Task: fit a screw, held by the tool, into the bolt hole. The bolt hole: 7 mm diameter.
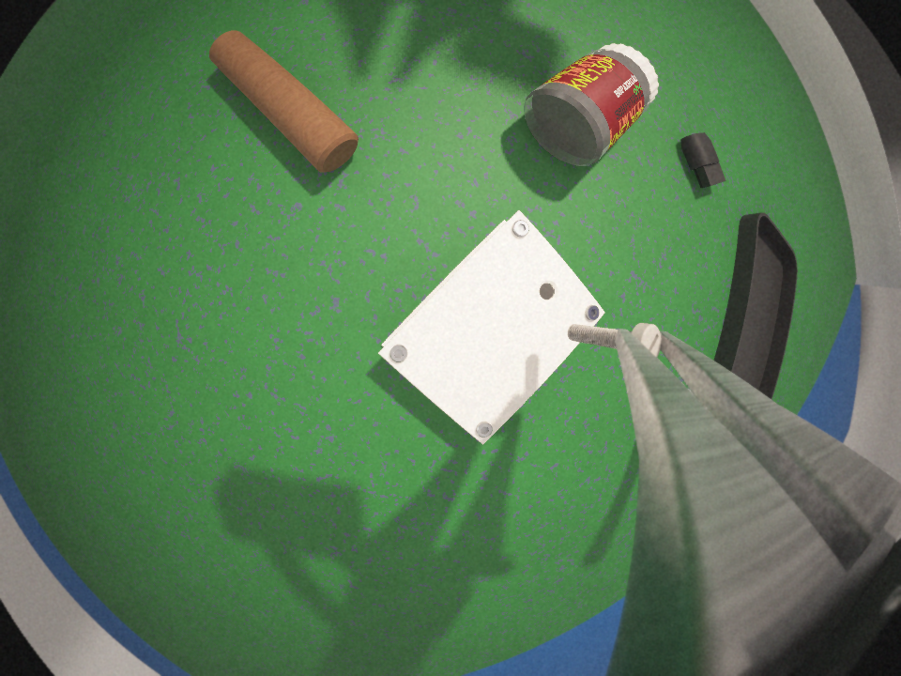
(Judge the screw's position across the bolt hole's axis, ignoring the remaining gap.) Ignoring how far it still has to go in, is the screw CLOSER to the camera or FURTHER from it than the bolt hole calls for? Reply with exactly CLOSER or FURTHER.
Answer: FURTHER

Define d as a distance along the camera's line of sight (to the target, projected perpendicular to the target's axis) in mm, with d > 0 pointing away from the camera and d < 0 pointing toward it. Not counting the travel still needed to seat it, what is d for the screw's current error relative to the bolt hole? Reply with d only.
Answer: 1.4

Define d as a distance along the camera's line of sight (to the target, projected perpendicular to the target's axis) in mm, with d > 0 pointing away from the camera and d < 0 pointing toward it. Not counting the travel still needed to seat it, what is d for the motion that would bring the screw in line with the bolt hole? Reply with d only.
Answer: -1.4

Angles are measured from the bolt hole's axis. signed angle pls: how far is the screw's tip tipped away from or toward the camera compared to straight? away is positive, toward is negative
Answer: -15.4°

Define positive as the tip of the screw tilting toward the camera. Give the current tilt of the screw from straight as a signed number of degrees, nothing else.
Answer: 15.4

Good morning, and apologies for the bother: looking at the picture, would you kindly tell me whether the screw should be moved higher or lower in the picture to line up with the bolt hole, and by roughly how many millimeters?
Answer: Higher, by 13.7 mm

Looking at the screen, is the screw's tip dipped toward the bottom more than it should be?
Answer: Yes

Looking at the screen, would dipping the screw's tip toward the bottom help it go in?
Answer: No
